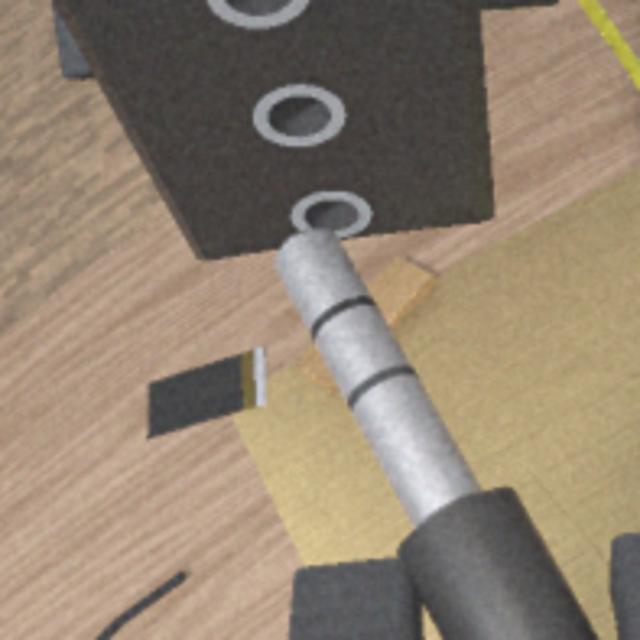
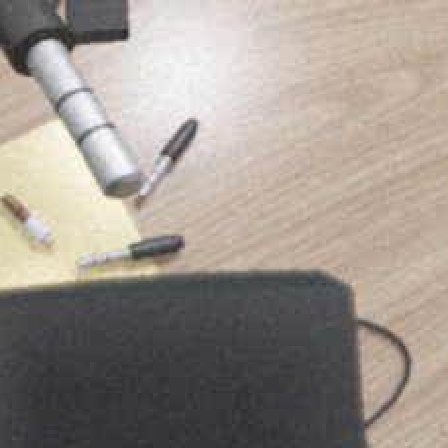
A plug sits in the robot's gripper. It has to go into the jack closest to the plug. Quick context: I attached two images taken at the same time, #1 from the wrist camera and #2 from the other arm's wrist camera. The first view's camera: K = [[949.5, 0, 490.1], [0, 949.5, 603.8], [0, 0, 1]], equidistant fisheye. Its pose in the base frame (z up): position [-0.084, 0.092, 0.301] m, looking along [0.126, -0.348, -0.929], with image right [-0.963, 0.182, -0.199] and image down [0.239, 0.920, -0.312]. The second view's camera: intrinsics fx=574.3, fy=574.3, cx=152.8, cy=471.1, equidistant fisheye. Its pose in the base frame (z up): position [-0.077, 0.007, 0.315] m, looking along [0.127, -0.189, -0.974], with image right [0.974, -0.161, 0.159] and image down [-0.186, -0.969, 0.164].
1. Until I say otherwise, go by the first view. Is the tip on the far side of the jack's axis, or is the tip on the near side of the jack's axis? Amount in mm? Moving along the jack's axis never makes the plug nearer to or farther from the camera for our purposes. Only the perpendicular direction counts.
2.2 mm to the near side
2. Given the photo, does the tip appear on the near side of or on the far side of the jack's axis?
Near side
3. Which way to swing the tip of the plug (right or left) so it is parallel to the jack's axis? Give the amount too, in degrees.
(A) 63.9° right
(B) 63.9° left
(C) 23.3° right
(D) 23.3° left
C
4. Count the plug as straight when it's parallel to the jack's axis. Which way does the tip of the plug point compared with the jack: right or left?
Left
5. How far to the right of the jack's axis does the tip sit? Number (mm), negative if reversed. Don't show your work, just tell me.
0.4
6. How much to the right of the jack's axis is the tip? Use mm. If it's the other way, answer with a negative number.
0.4
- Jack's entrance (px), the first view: [299, 116]
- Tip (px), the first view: [302, 245]
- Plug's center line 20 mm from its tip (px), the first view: [400, 421]
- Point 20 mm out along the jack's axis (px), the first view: [297, 272]
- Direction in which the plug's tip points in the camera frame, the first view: [-0.48, -0.87, 0.16]
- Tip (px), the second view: [127, 190]
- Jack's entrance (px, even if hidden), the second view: [142, 323]
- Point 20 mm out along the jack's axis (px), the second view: [133, 186]
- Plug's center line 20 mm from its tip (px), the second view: [68, 91]
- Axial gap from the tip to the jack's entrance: 18.5 mm
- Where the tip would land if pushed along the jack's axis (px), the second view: [135, 321]
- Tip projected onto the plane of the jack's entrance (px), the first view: [303, 102]
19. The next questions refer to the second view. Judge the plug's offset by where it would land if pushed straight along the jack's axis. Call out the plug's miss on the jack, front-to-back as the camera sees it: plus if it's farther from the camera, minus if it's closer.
-2.1 mm
